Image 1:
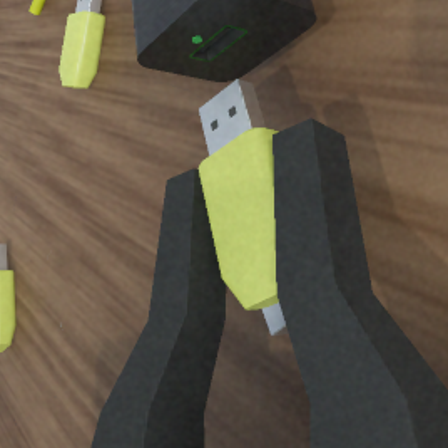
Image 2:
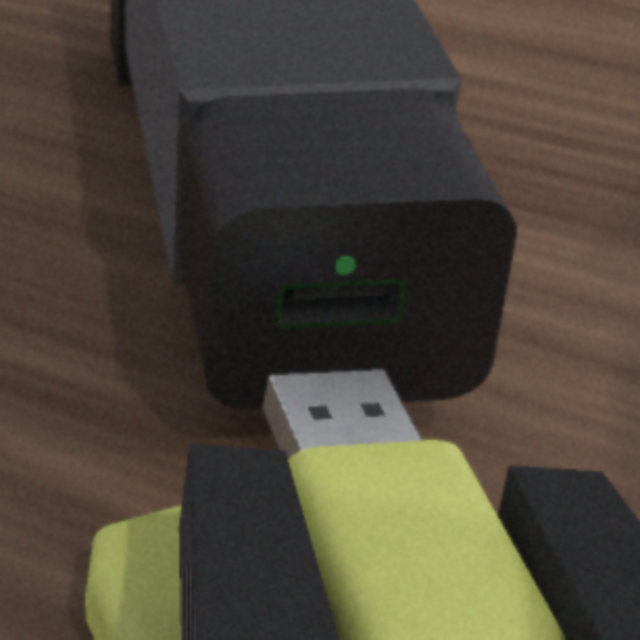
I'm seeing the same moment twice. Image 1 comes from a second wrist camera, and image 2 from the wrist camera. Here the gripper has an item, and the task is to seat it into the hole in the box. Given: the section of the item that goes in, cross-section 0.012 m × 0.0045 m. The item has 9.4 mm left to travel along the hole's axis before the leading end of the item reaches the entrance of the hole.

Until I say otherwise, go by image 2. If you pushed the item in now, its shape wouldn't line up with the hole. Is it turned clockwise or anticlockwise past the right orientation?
It's turned clockwise past it.
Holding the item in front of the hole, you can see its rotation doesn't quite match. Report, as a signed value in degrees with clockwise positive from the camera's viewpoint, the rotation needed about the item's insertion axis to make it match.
-6 degrees
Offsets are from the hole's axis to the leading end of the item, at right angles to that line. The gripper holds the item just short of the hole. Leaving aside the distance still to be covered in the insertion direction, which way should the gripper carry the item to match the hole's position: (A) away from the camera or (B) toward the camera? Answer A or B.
B
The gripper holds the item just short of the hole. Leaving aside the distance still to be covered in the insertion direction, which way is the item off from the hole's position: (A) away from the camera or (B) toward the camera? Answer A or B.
A
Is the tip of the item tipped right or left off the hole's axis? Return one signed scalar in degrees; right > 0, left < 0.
-6
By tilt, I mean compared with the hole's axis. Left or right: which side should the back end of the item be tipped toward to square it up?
Left
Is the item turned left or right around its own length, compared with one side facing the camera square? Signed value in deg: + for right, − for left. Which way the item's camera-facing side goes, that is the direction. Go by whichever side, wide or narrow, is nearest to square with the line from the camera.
+29
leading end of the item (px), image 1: (225, 95)
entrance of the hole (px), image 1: (217, 44)
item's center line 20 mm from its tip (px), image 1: (249, 189)
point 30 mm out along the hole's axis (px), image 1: (243, 189)
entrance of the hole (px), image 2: (340, 304)
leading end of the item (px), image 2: (323, 388)
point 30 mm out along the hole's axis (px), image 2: (419, 527)
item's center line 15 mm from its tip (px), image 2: (376, 501)
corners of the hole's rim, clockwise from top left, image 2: (283, 288), (401, 283), (396, 319), (280, 324)
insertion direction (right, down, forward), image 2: [-0.05, -0.50, 0.86]
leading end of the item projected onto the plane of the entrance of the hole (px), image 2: (303, 326)
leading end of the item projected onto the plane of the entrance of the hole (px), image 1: (218, 55)
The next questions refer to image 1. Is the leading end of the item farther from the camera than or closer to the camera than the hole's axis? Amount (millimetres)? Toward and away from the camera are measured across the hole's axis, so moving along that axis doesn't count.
5 mm farther
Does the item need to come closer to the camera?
Yes.
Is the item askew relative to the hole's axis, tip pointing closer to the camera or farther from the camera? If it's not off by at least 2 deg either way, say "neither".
farther
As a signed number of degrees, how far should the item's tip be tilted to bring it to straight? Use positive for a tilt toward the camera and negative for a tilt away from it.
+5°
